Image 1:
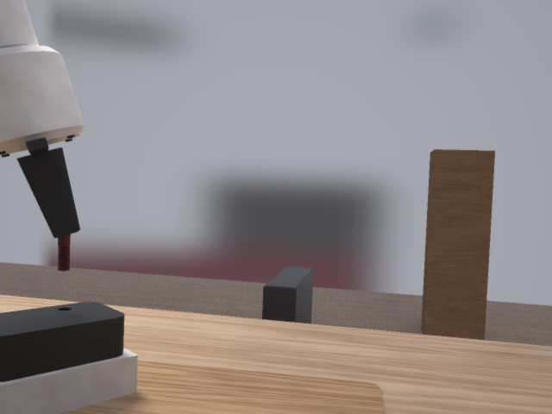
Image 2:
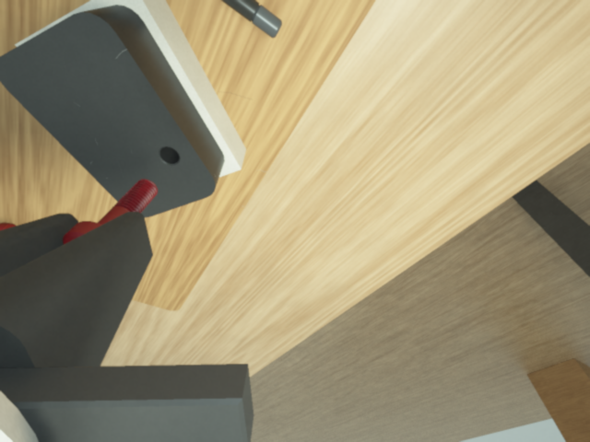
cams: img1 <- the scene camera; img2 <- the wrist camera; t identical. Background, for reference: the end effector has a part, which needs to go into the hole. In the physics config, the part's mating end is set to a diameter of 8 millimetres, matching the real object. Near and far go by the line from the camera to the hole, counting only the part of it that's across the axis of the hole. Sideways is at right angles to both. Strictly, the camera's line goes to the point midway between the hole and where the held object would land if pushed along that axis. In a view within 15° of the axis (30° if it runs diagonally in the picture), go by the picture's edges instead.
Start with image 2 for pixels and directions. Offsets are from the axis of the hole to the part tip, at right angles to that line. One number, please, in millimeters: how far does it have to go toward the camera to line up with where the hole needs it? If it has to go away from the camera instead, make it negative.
-2 mm

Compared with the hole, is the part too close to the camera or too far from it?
Too close
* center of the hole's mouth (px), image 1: (64, 308)
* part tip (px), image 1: (63, 269)
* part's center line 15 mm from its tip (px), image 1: (64, 248)
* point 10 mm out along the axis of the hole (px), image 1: (65, 294)
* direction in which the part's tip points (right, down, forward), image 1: [-0.09, 0.98, 0.17]
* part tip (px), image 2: (148, 187)
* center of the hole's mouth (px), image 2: (169, 156)
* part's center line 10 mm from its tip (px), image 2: (133, 202)
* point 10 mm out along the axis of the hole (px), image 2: (161, 167)
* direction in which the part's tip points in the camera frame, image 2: [0.13, -0.64, 0.76]
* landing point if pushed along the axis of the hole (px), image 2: (170, 153)
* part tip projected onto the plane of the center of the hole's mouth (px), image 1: (62, 308)
